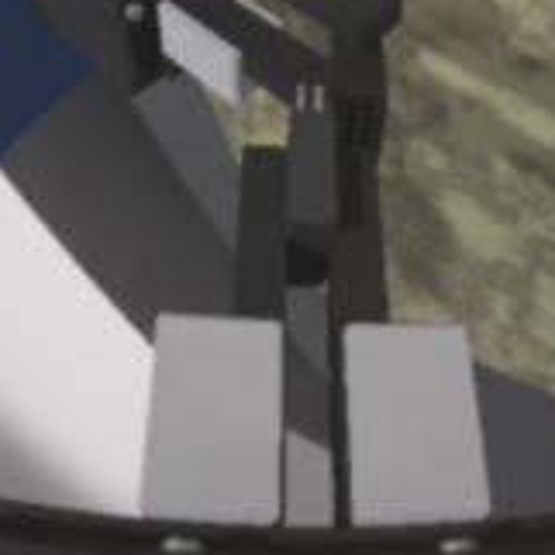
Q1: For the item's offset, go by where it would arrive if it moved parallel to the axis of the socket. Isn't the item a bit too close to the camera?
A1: Yes
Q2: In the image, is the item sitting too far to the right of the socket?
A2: No
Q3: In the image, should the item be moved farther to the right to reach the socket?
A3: Yes
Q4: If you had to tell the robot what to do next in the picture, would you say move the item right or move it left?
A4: I'd say move it right.
